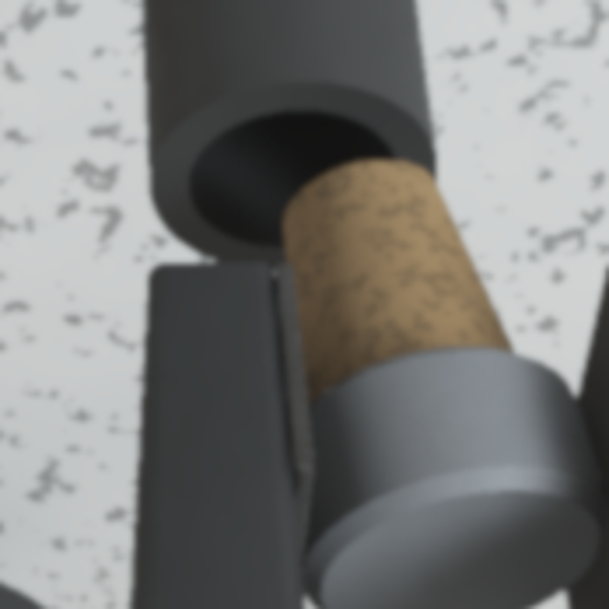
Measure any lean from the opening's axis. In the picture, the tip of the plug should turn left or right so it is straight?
right

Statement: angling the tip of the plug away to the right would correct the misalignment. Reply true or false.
true

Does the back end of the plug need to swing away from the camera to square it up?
No

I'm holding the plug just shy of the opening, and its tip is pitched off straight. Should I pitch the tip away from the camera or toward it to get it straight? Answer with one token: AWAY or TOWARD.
AWAY

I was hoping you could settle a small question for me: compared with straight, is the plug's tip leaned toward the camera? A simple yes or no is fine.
Yes

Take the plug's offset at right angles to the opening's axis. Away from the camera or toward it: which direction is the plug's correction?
Away from the camera.

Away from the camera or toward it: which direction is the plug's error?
Toward the camera.

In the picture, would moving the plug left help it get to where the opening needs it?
Yes
